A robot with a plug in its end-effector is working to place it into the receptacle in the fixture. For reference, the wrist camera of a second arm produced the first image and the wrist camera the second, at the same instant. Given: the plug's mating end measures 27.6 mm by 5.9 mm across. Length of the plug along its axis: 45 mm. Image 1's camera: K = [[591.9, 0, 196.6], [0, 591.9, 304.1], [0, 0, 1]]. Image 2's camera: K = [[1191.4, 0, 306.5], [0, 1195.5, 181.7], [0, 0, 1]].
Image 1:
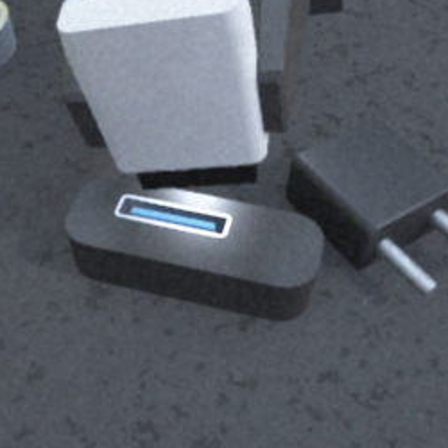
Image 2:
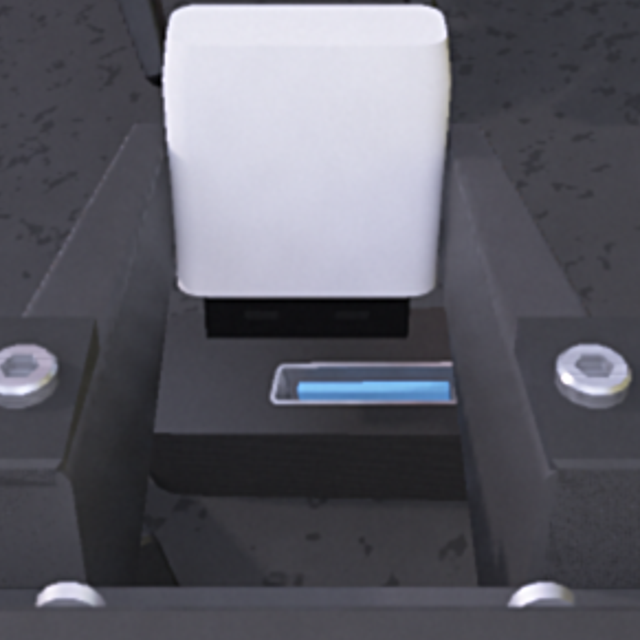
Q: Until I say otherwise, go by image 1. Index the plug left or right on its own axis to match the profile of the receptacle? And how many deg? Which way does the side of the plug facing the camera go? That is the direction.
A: Left, 10 degrees
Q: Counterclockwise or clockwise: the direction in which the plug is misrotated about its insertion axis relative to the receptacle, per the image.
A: counterclockwise
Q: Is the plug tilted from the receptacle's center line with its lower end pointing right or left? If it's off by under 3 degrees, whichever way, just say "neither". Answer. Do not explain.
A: Right
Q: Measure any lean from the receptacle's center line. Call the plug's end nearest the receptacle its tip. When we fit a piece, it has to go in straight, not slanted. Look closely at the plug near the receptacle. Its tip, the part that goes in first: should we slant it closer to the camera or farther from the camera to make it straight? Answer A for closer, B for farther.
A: A
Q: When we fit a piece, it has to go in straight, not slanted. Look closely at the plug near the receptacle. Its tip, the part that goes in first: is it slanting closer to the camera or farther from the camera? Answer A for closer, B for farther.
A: B
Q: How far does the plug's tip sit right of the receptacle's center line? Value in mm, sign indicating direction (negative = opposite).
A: 6.8
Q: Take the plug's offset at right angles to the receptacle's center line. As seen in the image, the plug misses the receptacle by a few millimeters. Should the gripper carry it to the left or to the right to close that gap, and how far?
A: To the left, 6.8 mm
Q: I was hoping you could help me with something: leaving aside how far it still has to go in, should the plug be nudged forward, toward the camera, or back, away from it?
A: back
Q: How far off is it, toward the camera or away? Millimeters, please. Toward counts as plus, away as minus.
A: +0.7 mm
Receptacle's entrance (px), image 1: (172, 215)
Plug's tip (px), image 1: (199, 177)
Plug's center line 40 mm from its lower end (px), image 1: (155, 30)
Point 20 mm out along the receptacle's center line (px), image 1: (169, 155)
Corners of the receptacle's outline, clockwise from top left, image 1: (125, 196), (229, 217), (223, 235), (117, 213)
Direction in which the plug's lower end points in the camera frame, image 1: [0.20, 0.48, 0.85]
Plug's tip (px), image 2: (306, 326)
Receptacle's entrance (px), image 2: (371, 383)
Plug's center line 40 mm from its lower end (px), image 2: (306, 66)
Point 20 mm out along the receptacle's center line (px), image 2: (348, 284)
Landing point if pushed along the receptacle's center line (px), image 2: (324, 390)
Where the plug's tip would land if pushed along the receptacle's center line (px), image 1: (199, 216)
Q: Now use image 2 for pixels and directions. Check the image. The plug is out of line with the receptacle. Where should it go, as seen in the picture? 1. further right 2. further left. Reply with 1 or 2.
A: 1
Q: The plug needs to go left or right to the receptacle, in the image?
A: Right
